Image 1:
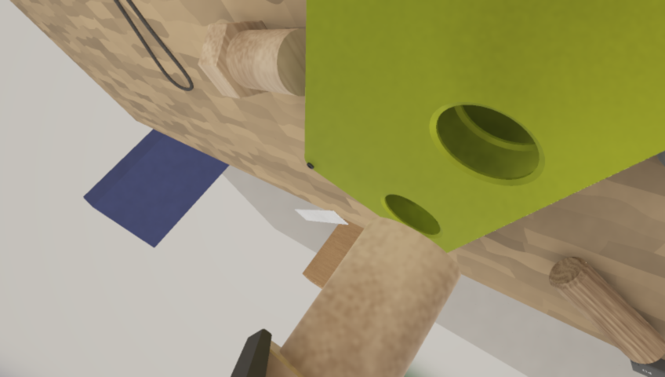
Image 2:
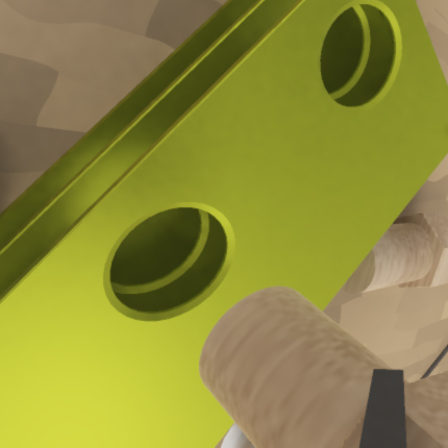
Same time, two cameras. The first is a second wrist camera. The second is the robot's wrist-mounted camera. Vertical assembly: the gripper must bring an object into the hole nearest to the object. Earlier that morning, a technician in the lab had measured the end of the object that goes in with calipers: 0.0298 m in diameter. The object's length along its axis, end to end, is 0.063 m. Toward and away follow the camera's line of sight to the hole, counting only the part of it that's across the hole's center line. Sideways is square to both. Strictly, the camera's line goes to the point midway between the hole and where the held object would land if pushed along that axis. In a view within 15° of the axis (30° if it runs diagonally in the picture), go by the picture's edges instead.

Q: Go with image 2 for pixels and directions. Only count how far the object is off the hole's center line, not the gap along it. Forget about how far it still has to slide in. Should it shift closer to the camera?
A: Yes
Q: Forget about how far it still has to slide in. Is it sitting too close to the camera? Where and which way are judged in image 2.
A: No
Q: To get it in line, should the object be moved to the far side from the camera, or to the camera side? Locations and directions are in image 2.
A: To the camera side, 0.9 mm.
